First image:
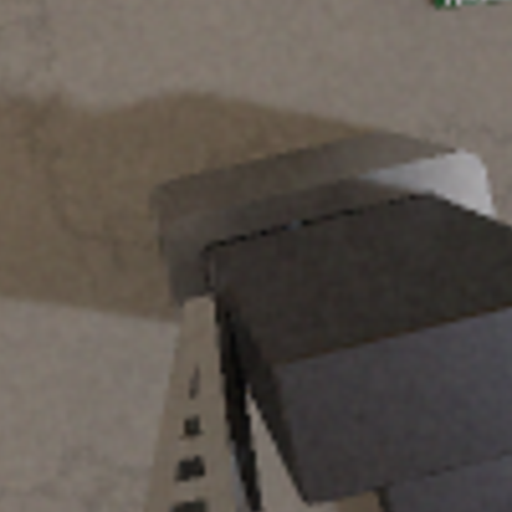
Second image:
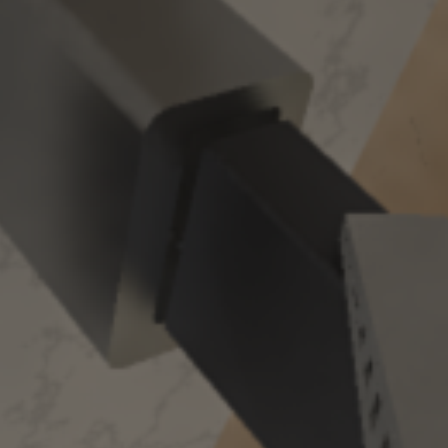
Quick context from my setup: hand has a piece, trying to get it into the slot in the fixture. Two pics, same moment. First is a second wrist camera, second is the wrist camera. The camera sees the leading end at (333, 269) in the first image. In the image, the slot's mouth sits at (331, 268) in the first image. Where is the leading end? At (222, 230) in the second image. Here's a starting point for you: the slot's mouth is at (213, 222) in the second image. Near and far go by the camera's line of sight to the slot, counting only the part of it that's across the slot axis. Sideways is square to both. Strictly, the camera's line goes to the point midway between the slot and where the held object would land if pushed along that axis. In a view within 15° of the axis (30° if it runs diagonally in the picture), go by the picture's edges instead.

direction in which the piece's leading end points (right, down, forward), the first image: [0.02, -0.20, 0.98]
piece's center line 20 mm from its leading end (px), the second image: (293, 306)
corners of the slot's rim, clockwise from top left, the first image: (197, 246), (438, 189), (458, 290), (221, 348)
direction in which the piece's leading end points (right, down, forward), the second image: [-0.48, -0.68, 0.55]
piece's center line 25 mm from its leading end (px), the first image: (365, 297)
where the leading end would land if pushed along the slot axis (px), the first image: (331, 267)
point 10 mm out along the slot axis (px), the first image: (342, 279)
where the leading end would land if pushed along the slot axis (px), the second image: (214, 222)
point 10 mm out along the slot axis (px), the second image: (248, 258)
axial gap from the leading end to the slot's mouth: 2.2 mm
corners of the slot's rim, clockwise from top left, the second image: (190, 131), (283, 104), (232, 297), (151, 327)
